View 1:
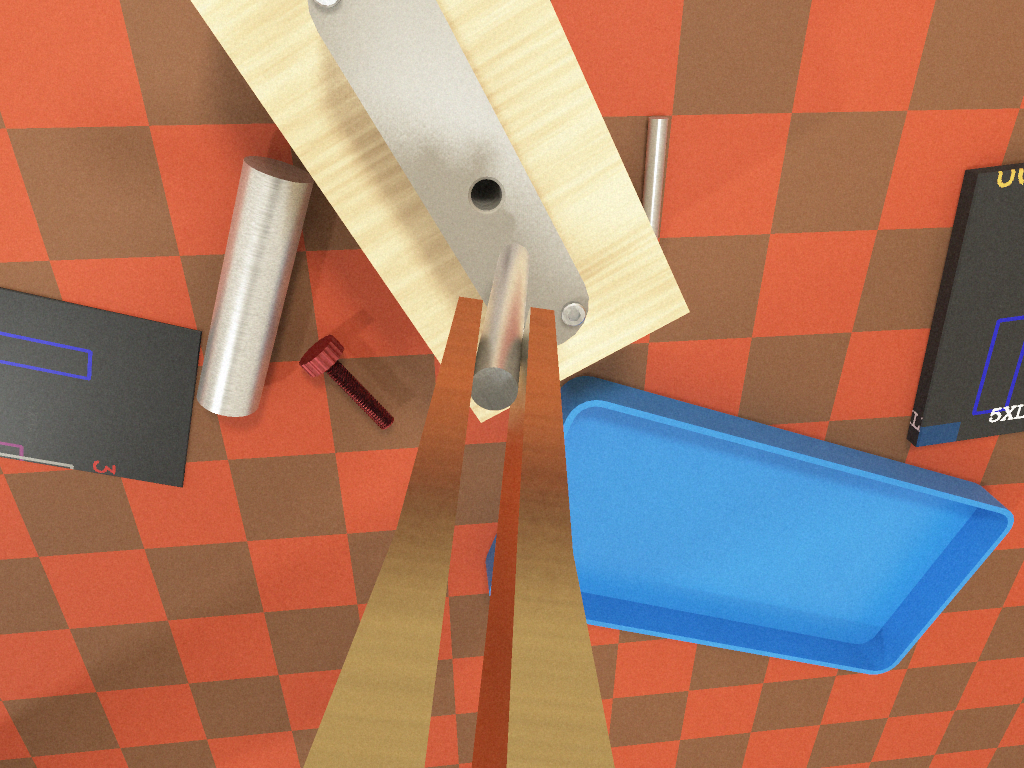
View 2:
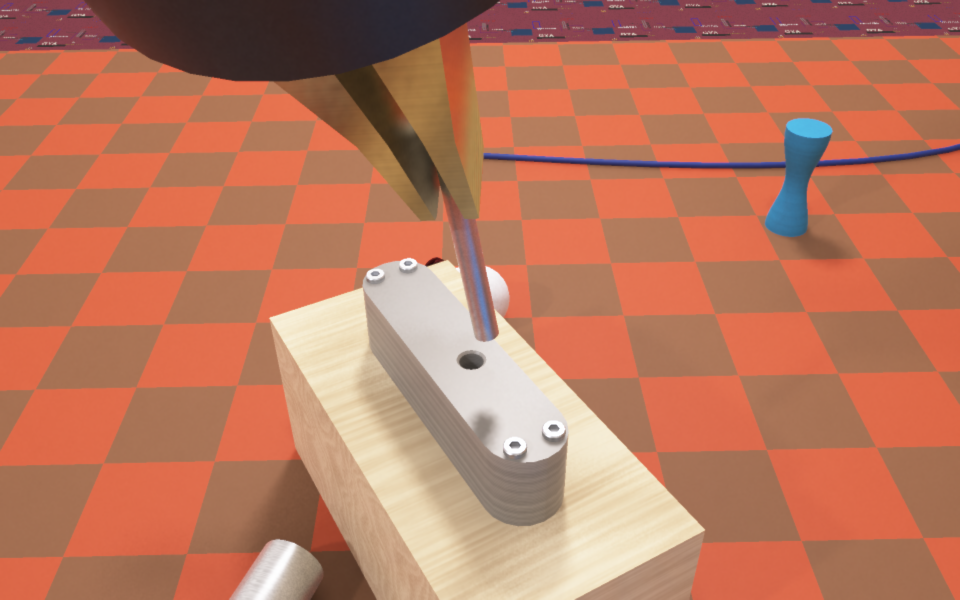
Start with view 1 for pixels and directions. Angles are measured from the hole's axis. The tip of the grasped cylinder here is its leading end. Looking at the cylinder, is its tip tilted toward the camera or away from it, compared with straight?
away
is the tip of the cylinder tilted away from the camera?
yes
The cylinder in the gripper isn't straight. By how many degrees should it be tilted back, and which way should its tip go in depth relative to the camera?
4.8°, tip toward the camera
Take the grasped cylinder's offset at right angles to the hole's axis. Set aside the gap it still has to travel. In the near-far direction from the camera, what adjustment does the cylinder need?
Move it nearer the camera.
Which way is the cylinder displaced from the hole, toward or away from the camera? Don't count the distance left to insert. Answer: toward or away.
away
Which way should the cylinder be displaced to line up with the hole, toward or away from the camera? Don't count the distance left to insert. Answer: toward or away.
toward
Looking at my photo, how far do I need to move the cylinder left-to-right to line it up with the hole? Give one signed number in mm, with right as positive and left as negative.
-1 mm
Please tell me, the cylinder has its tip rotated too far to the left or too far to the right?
Too far to the right.
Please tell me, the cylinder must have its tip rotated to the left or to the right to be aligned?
To the left.
